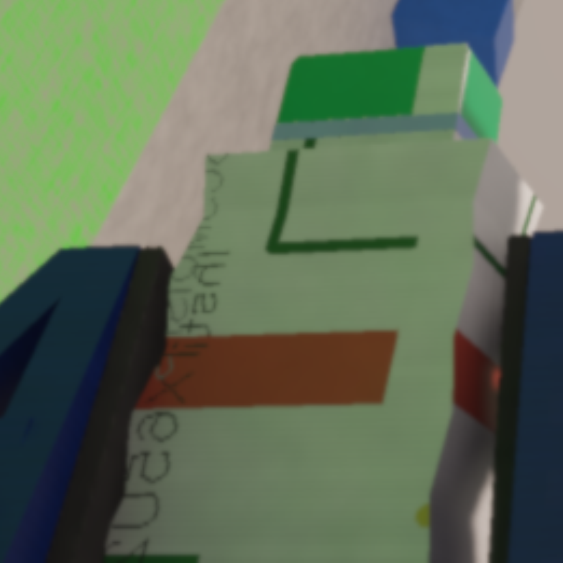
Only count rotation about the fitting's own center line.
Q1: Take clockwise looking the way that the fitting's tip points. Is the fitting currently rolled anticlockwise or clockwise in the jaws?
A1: Anticlockwise
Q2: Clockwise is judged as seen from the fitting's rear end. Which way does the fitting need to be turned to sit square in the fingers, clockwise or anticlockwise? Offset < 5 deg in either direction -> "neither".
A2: Clockwise
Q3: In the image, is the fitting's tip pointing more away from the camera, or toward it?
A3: Away
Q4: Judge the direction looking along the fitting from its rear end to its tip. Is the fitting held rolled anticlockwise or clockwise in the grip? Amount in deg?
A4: 13 deg anticlockwise
